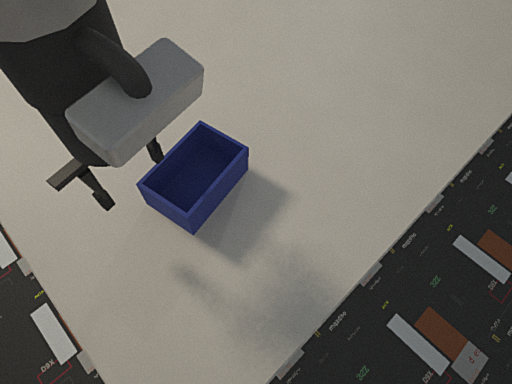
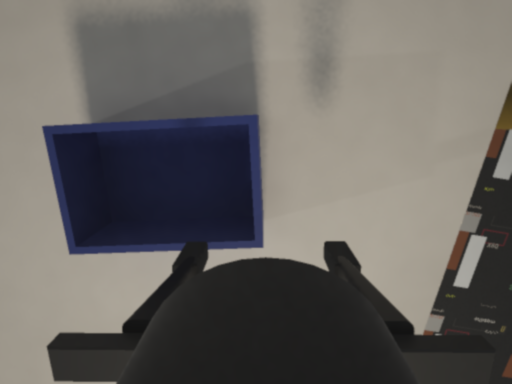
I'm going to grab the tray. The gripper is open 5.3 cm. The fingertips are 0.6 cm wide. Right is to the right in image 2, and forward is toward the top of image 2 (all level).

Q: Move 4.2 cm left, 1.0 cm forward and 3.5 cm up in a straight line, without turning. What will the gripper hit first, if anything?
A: Nothing
